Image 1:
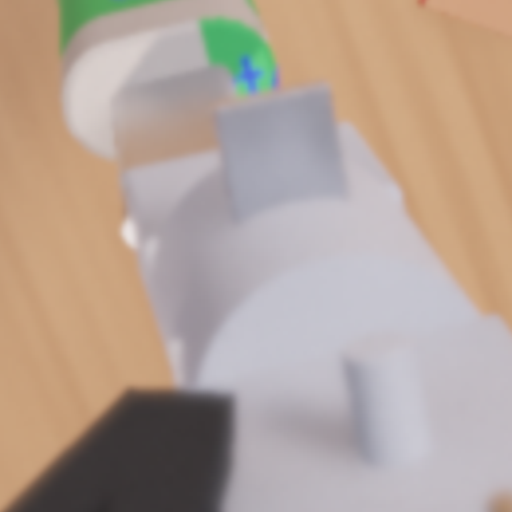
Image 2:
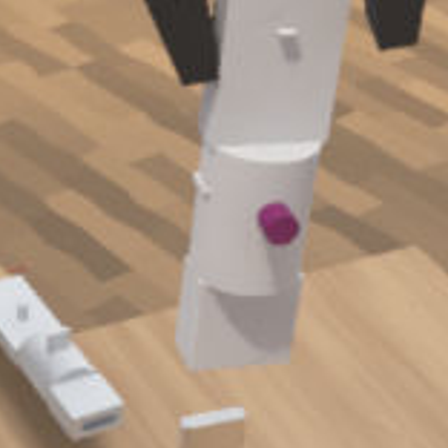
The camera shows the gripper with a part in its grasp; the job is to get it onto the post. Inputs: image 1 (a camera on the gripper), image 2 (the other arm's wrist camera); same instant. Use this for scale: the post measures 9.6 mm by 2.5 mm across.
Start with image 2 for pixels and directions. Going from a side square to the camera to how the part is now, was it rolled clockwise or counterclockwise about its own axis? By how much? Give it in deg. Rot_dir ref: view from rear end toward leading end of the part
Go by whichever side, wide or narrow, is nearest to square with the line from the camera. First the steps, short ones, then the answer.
Across its leading end, its midline runs from (181, 357) to (281, 348)
Square to the camera, that would run from (179, 345) to (284, 360)
So it's rolled about 23° counterclockwise
Final answer: Counterclockwise, 23°
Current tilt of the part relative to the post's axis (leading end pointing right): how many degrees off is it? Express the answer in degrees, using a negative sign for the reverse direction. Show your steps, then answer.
Leading end at (231, 353)
30 mm back along its center line: (259, 159)
If it were straight, that would be at (246, 163)
The difference has a component of 12.9 px right
At about 7.89 px/mm, that's 12.9 / 7.89 = 1.6 mm
Its rear end leans asin(1.6 / 30) = 3° that way, so its leading end points left
Final answer: -3
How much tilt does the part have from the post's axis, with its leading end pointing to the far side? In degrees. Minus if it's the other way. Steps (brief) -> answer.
Leading end at (231, 353)
30 mm back along its center line: (259, 159)
If it were straight, that would be at (246, 163)
The difference has a component of 5.4 px to the far side
At about 3.92 px/mm, that's 5.4 / 3.92 = 1.4 mm
Its rear end leans asin(1.4 / 30) = 3° that way, so its leading end points to the near side
Final answer: -3
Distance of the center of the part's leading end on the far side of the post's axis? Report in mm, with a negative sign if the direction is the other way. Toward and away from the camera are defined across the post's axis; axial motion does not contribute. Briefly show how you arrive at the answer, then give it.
Image 2: leading end at (231, 353), post at (213, 417)
Image 1: leading end at (247, 201), post at (196, 217)
Let g be the gap along the axis, d the offset away from image 2's camera, and s the offset to the right in image 2
s ≈ 1.9 mm
In image 2 it looks 9.0 mm out along the axis: 0.78 g + 0.63 d = 9.0
In image 1 it looks -0.3 mm out along the axis: 0.33 g - 0.88 d + 0.33 s = -0.3
Solving: g = 8.2 mm, d = 4.1 mm
Final answer: +4.1
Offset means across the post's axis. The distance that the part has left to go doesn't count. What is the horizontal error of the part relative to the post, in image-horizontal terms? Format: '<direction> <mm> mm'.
right 1.9 mm
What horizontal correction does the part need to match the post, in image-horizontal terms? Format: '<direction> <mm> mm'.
left 1.9 mm
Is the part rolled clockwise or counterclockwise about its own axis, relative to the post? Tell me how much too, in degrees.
Clockwise, 3°
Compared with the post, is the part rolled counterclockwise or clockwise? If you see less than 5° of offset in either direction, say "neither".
neither
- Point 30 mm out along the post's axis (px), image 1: (233, 402)
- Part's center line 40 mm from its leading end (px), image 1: (377, 452)
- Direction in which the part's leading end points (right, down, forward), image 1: [-0.22, -0.24, 0.95]
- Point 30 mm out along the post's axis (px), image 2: (226, 234)
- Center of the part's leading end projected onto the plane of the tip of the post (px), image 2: (228, 400)
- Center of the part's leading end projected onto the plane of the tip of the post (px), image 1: (236, 160)
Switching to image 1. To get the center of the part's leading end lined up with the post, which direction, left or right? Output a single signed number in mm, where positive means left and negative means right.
+3.3
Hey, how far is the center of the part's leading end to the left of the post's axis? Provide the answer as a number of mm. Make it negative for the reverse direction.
-3.3
